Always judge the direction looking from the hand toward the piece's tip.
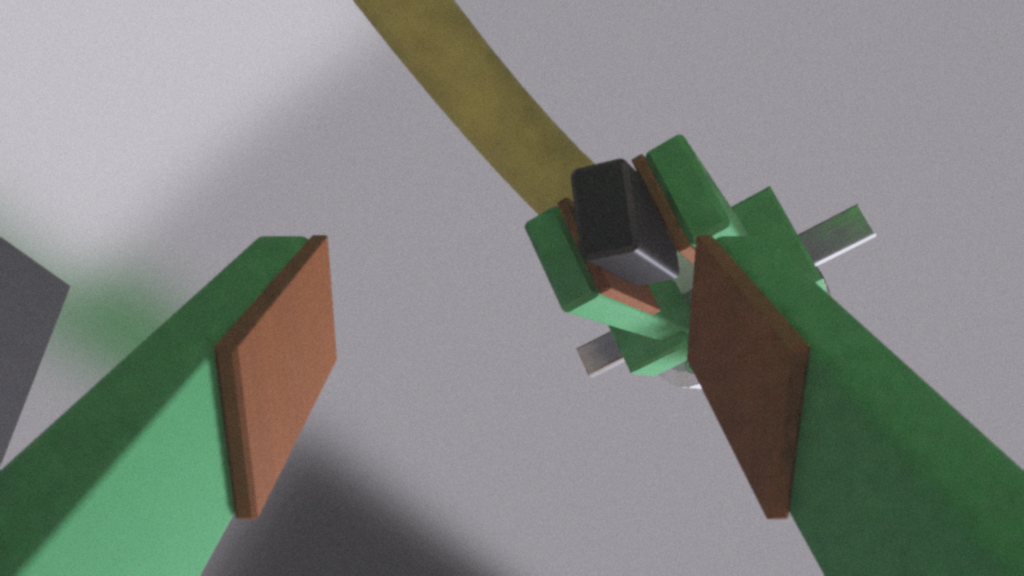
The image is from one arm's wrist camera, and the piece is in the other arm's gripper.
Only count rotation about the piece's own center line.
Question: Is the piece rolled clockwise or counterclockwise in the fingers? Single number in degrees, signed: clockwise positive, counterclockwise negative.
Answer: -18
